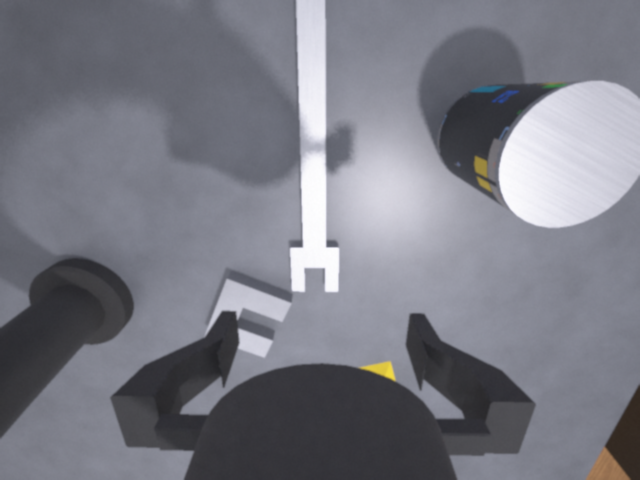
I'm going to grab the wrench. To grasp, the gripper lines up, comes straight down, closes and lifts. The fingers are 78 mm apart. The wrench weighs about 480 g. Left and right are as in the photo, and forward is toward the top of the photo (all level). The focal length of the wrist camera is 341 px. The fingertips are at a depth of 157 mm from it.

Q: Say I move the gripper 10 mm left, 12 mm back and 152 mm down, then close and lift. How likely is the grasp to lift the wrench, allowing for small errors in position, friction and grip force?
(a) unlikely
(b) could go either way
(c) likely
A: b
